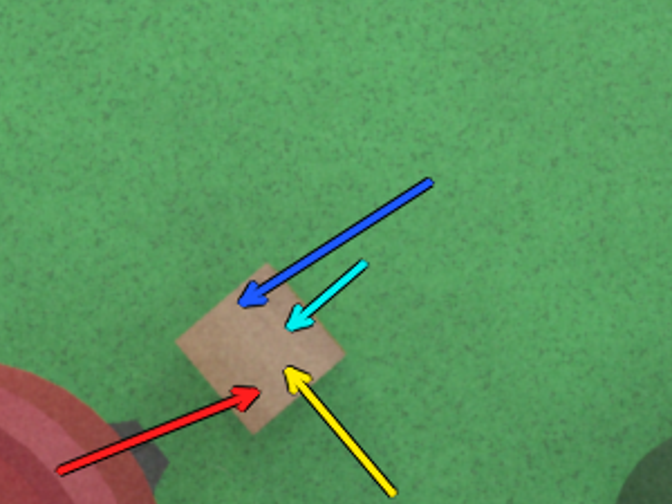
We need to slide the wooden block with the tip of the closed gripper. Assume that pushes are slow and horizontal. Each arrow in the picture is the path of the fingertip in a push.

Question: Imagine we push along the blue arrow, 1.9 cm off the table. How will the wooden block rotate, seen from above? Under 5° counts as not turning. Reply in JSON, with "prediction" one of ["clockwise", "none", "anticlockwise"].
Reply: {"prediction": "anticlockwise"}
